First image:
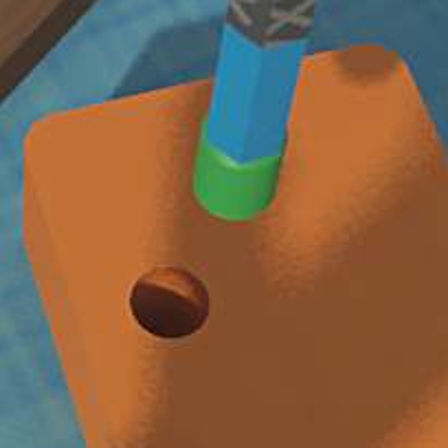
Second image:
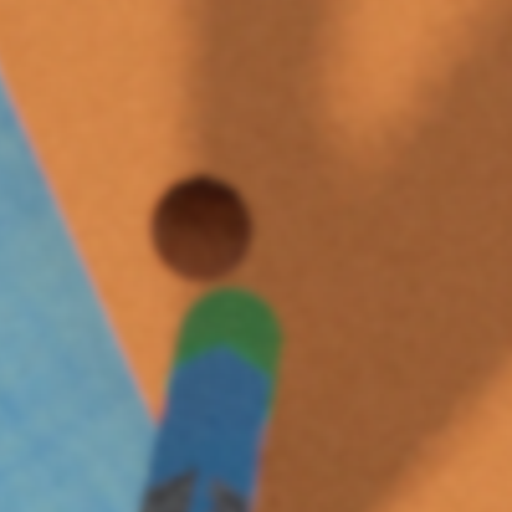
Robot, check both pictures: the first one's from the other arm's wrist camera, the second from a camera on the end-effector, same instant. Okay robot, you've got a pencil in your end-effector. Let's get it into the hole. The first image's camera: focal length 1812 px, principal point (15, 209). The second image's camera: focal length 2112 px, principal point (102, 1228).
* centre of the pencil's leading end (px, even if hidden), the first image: (233, 188)
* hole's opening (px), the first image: (170, 302)
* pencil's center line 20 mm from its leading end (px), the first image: (253, 91)
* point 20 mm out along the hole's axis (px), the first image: (182, 225)
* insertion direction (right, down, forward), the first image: [0.00, 0.50, 0.87]
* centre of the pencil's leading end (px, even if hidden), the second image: (230, 336)
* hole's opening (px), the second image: (200, 229)
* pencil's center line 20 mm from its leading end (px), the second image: (210, 439)
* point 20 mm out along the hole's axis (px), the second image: (181, 313)
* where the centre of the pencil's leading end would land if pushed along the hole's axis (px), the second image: (252, 217)
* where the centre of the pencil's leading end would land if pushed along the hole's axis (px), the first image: (210, 298)

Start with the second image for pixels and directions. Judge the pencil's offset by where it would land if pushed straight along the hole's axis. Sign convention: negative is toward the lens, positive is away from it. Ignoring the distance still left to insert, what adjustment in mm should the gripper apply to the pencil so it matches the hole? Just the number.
2

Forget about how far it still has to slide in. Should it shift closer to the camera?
No

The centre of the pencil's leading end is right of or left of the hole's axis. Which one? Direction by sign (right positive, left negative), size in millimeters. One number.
5

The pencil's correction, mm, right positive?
-5 mm

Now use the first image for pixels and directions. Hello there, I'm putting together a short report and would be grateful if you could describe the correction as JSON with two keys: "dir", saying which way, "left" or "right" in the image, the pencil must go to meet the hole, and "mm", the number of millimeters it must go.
{"dir": "left", "mm": 5}
